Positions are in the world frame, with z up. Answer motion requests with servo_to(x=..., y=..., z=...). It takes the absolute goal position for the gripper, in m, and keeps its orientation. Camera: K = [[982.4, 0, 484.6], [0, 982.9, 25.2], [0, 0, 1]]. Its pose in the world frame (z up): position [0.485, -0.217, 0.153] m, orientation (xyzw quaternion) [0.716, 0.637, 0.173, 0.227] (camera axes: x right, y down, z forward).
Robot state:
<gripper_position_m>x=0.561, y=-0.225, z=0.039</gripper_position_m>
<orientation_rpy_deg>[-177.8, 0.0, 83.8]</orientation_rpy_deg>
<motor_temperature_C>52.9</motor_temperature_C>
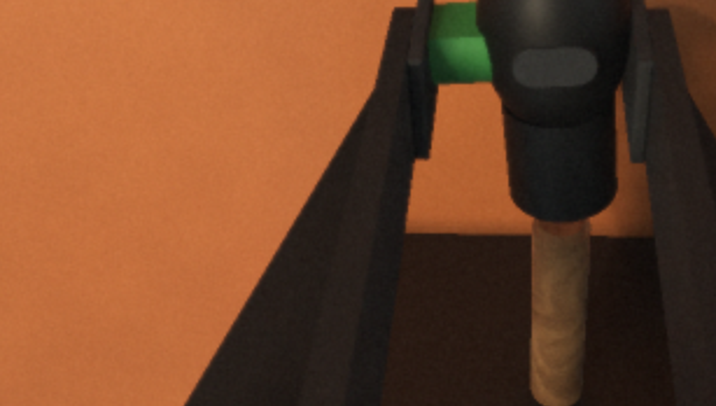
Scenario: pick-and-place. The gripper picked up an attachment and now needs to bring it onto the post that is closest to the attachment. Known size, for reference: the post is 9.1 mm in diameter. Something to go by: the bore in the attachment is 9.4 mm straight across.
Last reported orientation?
[-177.8, 0.0, 83.8]
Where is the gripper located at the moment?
x=0.561, y=-0.225, z=0.039
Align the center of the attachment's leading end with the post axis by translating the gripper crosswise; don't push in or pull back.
servo_to(x=0.561, y=-0.225, z=0.035)
